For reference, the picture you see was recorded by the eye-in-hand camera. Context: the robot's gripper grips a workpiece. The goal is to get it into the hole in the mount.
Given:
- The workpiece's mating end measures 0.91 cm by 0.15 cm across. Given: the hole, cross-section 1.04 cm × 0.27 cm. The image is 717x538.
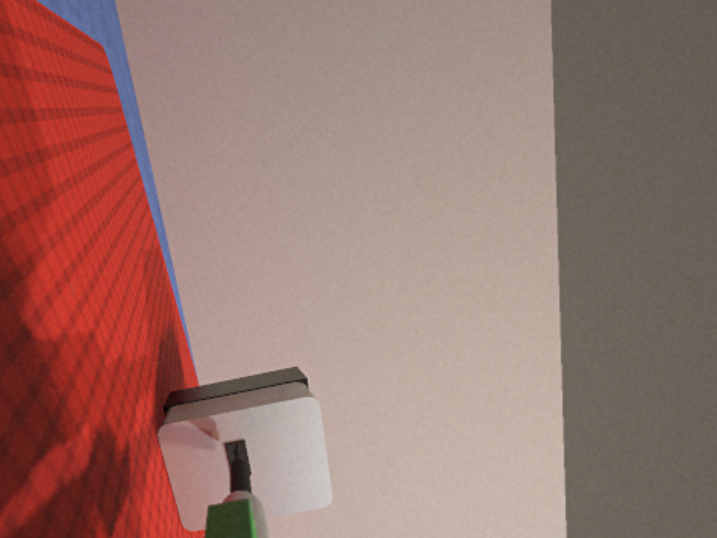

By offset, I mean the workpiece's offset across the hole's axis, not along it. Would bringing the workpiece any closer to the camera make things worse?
Yes
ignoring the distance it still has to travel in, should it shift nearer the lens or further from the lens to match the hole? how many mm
further from the lens, 5.9 mm
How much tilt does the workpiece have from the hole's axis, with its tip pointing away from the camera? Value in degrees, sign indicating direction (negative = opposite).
0
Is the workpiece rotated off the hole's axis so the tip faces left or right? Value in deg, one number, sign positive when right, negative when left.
0
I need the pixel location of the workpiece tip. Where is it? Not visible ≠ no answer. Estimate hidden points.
[238, 454]
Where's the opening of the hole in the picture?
[238, 460]
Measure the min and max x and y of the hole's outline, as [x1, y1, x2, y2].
[233, 448, 243, 470]
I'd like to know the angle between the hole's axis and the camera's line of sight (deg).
23°
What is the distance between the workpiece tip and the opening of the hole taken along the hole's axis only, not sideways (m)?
0.0079 m
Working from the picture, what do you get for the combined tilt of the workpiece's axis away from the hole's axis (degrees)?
0°
